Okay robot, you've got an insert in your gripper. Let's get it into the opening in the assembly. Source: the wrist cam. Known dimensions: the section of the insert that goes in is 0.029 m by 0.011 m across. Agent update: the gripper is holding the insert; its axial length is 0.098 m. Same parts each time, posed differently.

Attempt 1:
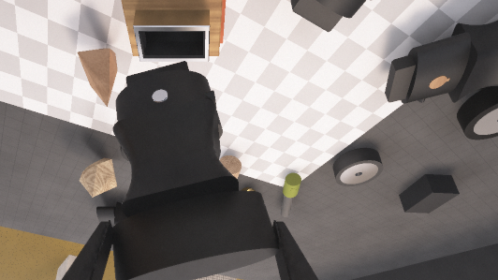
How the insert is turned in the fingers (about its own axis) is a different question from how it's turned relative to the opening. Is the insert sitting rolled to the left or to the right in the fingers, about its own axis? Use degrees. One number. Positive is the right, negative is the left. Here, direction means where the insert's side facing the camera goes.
-8

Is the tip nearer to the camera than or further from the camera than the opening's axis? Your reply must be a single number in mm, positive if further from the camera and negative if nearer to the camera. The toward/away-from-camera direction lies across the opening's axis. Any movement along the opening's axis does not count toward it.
6.4
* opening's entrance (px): [173, 45]
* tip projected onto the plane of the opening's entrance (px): [160, 56]
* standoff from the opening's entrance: 16.3 mm

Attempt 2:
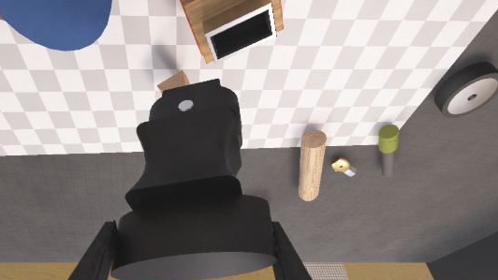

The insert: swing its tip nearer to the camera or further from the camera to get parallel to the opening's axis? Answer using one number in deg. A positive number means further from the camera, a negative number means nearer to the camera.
-4

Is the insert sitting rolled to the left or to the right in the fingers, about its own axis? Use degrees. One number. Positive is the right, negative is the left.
-13

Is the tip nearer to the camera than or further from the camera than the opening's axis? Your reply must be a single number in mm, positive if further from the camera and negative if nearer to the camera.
3.1
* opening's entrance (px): [241, 36]
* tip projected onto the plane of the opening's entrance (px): [188, 59]
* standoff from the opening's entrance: 29.5 mm

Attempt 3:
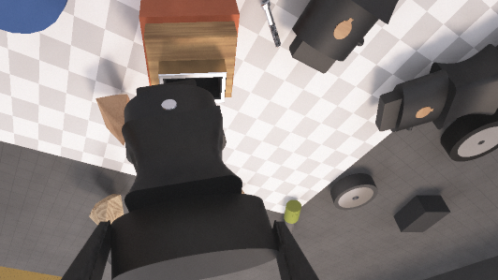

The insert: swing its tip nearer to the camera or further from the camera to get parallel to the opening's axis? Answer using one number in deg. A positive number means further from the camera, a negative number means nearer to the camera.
0

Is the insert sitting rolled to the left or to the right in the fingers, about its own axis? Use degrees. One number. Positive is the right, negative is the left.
-3

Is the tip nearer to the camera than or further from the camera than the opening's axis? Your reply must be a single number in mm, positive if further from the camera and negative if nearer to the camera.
-5.2
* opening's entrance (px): [193, 89]
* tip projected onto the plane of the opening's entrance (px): [167, 80]
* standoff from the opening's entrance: 10.7 mm

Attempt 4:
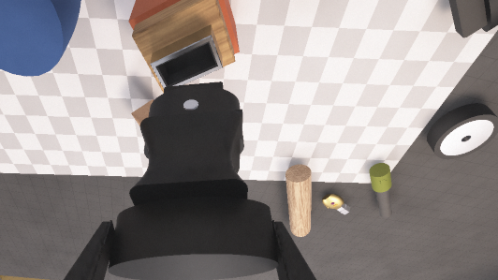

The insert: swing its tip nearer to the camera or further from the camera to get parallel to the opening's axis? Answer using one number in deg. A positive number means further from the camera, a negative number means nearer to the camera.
3

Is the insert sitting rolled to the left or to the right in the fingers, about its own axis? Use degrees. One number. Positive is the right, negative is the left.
-6

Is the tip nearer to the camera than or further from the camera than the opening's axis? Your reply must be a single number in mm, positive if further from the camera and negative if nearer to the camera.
3.3
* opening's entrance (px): [186, 66]
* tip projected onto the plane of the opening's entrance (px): [195, 73]
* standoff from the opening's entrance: 20.5 mm

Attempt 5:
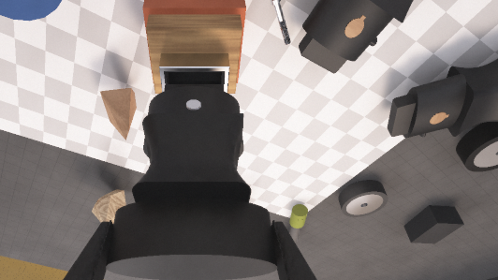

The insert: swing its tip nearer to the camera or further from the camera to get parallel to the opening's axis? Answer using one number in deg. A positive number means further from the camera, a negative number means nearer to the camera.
0

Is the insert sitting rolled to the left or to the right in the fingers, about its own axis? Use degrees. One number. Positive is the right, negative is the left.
0

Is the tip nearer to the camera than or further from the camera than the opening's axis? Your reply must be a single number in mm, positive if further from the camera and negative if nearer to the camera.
0.0
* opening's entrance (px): [194, 83]
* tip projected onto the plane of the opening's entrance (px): [194, 83]
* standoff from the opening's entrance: 8.8 mm

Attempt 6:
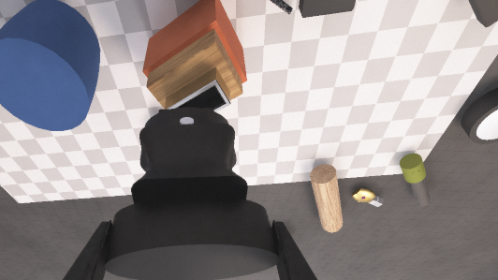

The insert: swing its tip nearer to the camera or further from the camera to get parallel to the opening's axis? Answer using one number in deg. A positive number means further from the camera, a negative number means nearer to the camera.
-9

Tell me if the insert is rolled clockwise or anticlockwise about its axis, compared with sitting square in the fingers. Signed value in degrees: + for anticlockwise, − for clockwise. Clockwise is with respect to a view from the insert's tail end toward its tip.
0

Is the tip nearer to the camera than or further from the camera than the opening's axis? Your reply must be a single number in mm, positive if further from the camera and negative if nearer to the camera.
-4.3
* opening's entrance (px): [197, 107]
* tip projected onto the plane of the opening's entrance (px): [187, 100]
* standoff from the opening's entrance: 15.7 mm

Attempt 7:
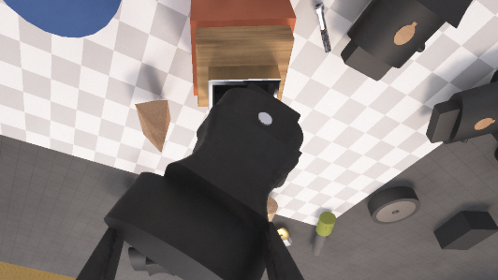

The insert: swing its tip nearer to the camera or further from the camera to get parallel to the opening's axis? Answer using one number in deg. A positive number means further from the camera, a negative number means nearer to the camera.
-9

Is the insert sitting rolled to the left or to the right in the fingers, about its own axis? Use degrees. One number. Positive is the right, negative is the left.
19

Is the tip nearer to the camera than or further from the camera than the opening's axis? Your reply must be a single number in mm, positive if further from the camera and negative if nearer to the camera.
4.3
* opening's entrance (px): [243, 96]
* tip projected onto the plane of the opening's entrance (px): [269, 97]
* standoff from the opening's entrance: 7.8 mm

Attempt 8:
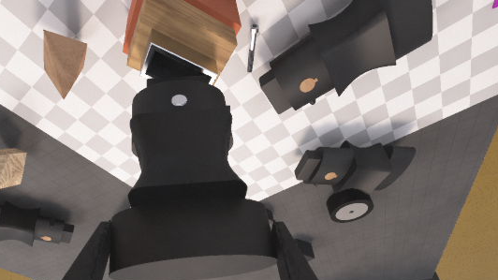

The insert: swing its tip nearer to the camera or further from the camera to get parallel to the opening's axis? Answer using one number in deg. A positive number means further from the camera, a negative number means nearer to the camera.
1

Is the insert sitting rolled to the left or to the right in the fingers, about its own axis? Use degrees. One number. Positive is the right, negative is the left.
0

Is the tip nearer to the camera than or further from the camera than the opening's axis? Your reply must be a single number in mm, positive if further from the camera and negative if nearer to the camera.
2.0
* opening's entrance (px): [179, 75]
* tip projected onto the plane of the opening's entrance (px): [177, 79]
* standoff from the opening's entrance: 6.3 mm
